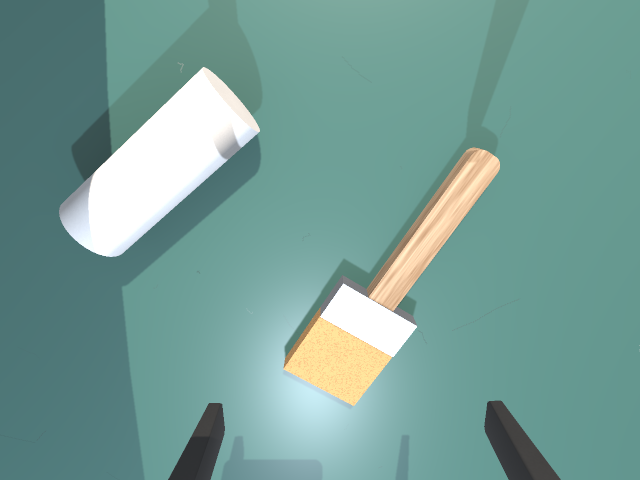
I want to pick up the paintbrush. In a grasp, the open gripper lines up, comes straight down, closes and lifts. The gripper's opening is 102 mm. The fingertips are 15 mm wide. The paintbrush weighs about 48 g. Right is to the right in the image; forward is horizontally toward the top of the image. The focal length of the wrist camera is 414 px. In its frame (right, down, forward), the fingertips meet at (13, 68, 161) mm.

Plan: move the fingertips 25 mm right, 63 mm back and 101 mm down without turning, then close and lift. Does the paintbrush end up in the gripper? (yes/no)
no

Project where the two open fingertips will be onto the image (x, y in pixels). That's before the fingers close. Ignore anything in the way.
(302, 386) and (454, 384)

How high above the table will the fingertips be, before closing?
5 mm

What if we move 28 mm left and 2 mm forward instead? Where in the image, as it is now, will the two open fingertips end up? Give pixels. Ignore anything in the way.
(153, 412) and (414, 410)

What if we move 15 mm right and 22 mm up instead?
(253, 462) and (554, 460)

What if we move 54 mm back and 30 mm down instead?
(245, 461) and (449, 460)

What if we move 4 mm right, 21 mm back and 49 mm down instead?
(255, 381) and (452, 380)
